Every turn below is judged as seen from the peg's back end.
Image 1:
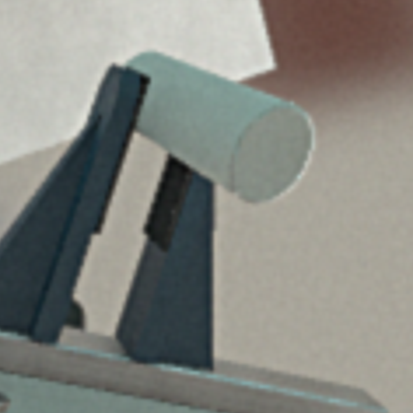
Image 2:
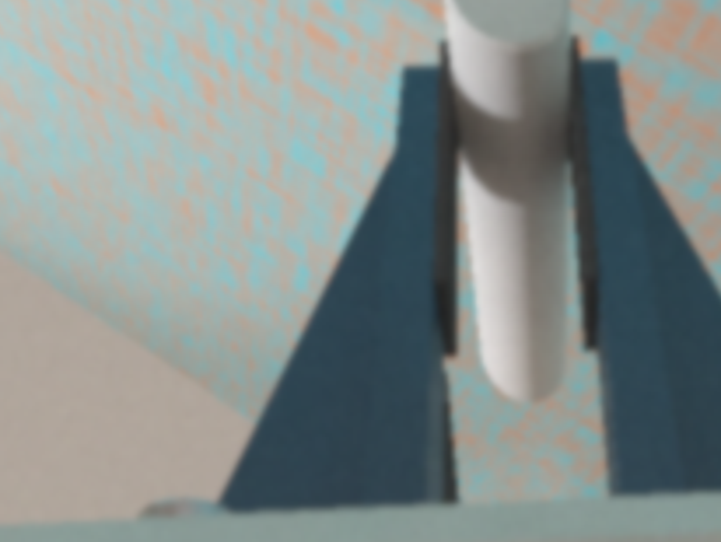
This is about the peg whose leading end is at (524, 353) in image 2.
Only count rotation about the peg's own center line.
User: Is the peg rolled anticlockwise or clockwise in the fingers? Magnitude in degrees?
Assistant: anticlockwise, 15°

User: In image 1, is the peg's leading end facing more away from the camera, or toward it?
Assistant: toward
